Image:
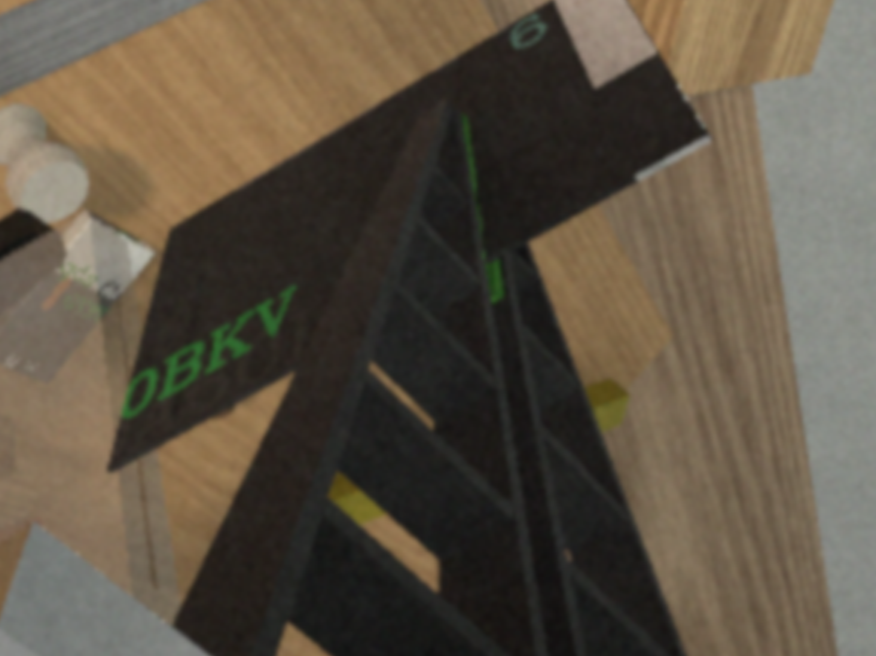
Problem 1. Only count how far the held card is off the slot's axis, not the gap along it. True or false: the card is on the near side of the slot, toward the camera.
False

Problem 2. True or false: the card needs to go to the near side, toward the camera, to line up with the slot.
True

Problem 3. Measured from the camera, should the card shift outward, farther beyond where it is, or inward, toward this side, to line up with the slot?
Inward

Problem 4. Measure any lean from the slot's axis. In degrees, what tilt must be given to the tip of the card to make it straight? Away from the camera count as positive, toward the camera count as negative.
-6°

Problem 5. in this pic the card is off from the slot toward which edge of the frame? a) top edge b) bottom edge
a

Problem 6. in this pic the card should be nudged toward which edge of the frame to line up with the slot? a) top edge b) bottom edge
b

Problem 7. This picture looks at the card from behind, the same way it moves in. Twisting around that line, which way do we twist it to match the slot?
Counterclockwise.

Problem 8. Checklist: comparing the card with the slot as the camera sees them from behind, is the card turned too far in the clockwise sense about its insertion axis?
Yes

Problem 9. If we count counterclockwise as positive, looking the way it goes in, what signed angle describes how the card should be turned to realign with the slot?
22°
